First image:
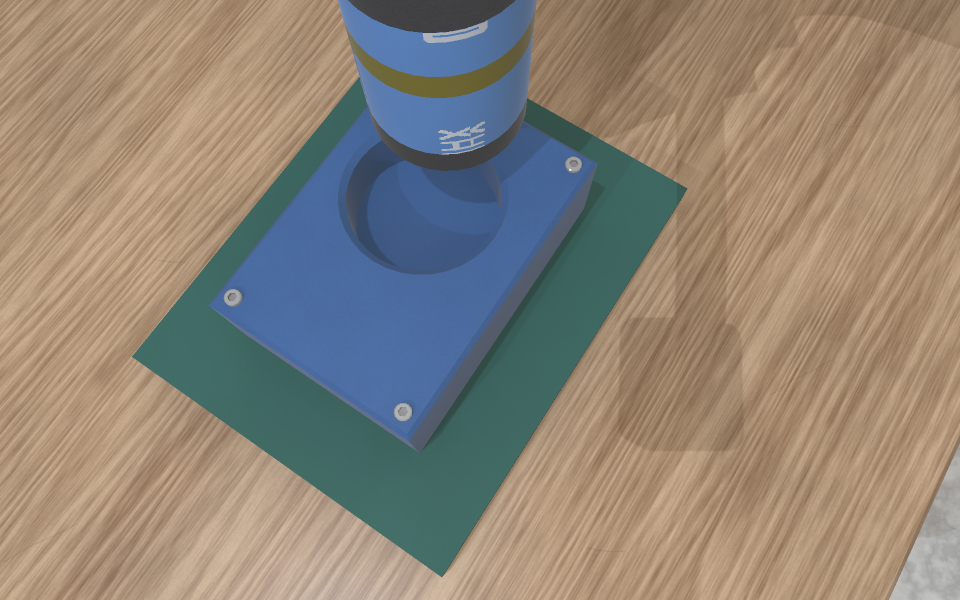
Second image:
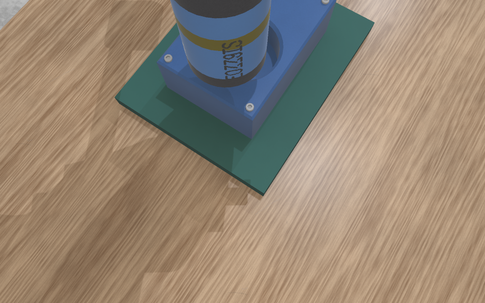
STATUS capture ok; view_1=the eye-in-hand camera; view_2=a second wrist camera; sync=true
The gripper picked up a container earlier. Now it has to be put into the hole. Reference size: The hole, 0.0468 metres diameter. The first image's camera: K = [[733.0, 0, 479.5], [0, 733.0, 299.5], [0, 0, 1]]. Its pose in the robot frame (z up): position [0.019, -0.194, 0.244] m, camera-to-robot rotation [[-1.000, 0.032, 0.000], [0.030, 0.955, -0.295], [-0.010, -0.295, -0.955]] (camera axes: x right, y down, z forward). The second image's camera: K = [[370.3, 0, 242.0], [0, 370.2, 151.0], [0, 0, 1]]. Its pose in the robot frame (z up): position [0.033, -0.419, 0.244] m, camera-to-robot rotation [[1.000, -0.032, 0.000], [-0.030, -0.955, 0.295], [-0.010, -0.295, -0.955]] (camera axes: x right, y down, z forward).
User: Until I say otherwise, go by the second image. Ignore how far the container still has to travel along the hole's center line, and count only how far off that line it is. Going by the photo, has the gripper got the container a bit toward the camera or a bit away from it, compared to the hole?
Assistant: A bit toward the camera, 18 mm.

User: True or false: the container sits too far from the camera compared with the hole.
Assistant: False

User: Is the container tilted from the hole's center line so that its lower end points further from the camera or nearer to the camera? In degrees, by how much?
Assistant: 0 degrees
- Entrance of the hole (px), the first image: (423, 194)
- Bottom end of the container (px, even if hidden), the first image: (448, 103)
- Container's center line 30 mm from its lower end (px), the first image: (442, 34)
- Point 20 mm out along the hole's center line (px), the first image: (417, 162)
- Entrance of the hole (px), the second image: (242, 45)
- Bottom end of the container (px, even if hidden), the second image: (226, 53)
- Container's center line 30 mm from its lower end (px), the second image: (223, 18)
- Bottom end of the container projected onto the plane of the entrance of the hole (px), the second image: (228, 71)
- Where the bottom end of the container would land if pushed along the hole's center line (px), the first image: (451, 139)
